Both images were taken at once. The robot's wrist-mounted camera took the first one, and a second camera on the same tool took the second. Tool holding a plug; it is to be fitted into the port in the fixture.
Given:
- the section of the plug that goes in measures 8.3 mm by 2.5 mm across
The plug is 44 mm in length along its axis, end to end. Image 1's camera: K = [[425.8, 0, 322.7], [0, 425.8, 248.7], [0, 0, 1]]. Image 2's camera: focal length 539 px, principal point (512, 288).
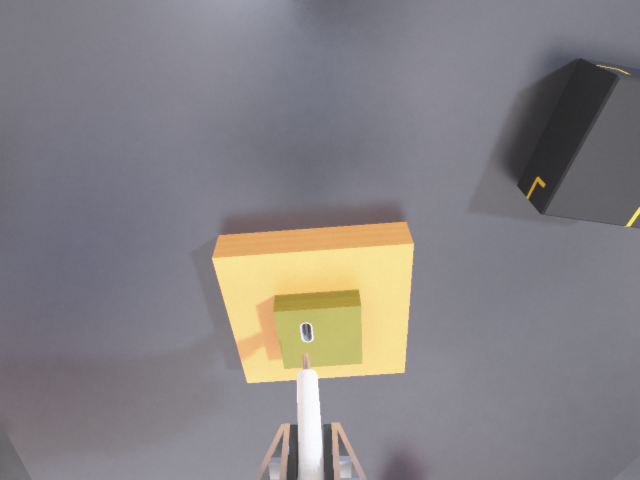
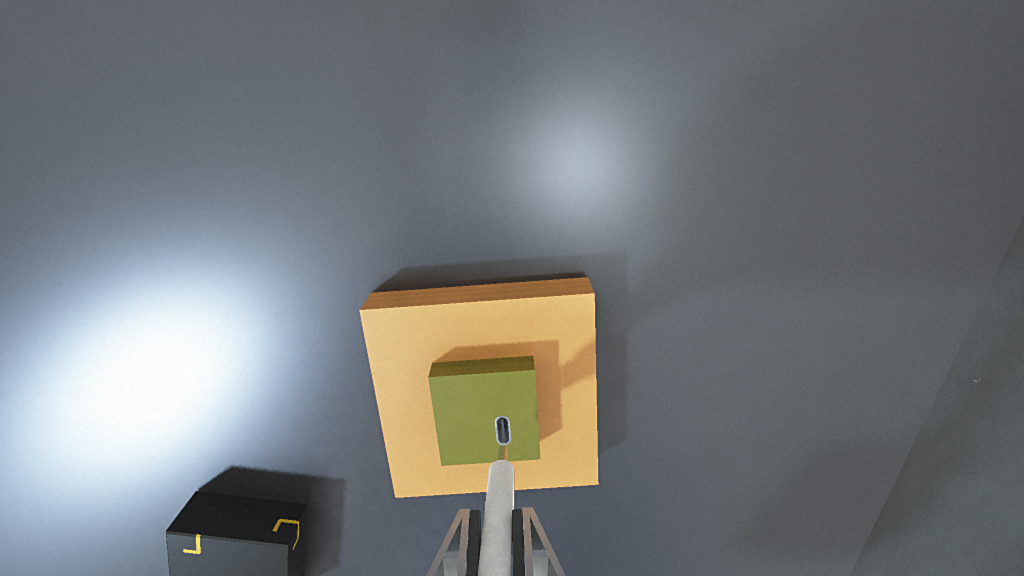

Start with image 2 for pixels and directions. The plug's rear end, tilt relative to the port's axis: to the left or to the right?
left

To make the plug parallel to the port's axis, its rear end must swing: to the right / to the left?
right

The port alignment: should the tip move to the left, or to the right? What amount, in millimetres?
0.2 mm left

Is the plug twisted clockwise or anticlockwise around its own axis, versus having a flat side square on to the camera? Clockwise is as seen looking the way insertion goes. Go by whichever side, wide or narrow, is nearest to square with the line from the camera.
anticlockwise

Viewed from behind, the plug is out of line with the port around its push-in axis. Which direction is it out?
Clockwise

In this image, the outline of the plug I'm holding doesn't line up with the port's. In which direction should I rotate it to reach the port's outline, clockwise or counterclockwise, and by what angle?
Counterclockwise, 4°.
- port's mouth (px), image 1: (306, 332)
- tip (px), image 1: (306, 360)
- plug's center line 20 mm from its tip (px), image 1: (308, 417)
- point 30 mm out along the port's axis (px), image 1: (306, 410)
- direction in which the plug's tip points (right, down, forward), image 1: [-0.07, -0.60, 0.80]
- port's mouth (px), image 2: (503, 430)
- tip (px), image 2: (503, 457)
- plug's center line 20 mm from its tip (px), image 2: (499, 513)
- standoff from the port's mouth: 12.1 mm
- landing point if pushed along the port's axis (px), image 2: (503, 430)
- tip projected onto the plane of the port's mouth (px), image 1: (306, 332)

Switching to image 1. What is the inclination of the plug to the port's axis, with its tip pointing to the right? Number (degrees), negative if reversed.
-2

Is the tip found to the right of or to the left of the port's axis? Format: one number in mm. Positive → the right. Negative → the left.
-0.2

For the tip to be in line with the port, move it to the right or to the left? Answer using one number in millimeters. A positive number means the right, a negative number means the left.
+0.2
